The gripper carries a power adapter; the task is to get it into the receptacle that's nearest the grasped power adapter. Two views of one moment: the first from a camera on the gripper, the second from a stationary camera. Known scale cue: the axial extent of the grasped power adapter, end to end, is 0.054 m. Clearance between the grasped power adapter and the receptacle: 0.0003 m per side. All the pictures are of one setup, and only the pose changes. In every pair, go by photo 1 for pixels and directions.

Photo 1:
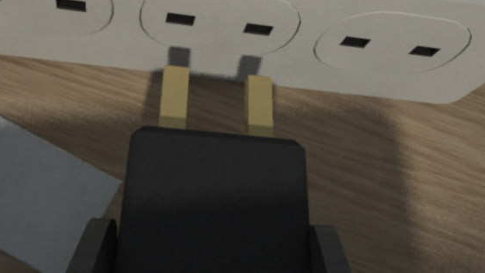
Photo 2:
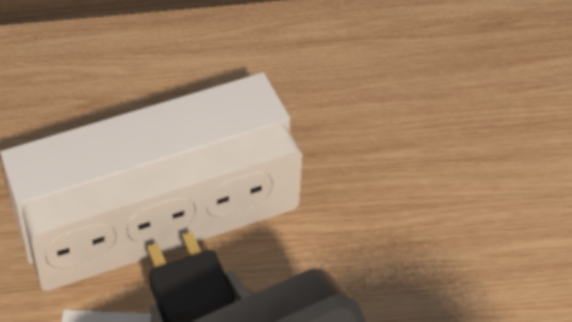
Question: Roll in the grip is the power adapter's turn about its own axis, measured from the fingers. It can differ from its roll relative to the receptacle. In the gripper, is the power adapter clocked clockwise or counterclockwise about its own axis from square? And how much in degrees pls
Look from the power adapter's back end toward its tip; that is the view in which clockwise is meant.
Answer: Clockwise, 10°
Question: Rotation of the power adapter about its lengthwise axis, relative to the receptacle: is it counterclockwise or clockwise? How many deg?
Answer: 0°
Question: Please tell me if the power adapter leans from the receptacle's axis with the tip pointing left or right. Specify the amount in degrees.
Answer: 0°
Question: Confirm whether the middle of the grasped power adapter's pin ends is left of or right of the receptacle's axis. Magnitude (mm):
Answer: 0.0 mm

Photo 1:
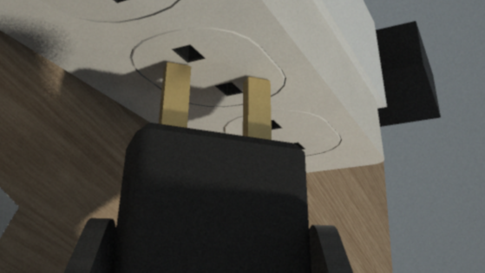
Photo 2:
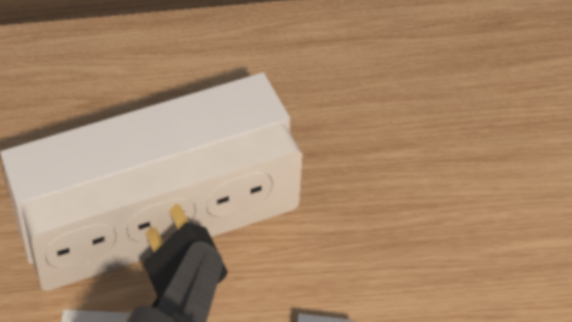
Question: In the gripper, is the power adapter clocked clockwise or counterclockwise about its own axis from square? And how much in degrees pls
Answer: Clockwise, 18°
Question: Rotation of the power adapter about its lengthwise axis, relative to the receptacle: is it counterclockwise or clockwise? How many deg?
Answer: Counterclockwise, 43°
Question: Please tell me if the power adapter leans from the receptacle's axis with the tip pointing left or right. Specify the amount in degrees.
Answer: 0°
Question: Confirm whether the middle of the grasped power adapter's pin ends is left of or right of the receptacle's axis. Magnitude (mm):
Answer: Right, 2.0 mm

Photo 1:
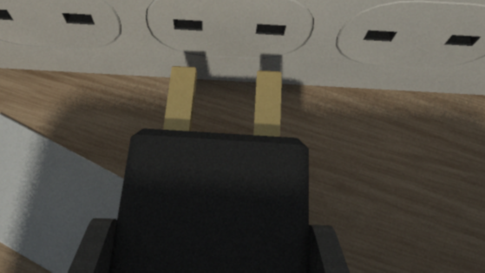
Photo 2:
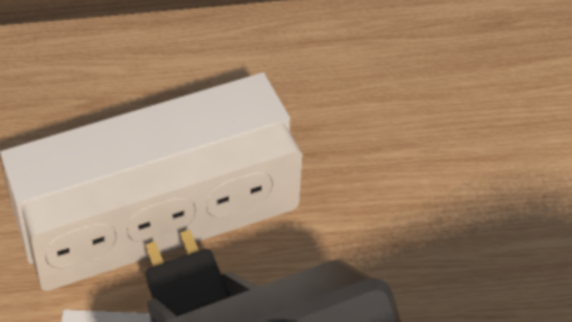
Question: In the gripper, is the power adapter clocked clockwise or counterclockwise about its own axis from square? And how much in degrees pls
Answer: Counterclockwise, 4°
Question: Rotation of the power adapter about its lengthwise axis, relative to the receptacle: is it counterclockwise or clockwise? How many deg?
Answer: Counterclockwise, 4°
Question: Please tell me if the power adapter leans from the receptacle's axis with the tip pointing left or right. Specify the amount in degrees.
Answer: Right, 2°
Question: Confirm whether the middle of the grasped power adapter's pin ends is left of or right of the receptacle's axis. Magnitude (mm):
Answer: Left, 0.1 mm
